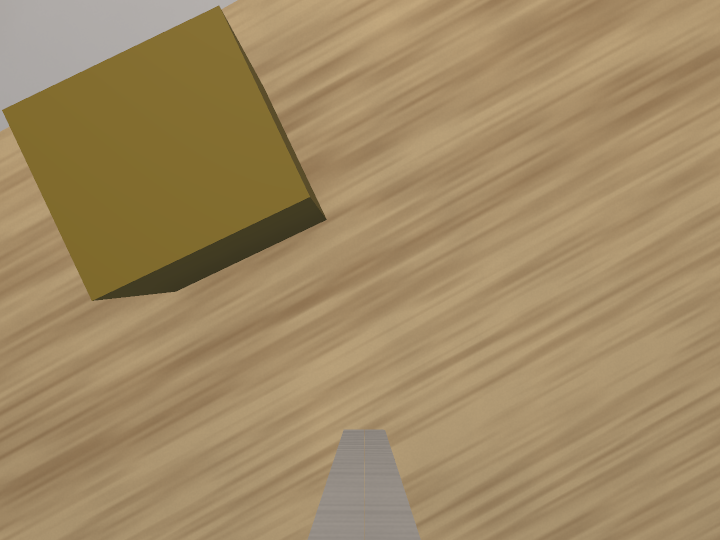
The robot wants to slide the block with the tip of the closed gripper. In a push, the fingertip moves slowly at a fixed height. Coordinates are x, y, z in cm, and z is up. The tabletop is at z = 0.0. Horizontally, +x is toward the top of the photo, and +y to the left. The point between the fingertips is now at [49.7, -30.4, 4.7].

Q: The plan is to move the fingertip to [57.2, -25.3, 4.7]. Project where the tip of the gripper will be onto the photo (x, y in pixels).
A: [195, 194]

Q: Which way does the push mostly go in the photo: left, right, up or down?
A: up

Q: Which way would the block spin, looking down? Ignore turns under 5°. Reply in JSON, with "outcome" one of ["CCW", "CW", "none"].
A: {"outcome": "none"}
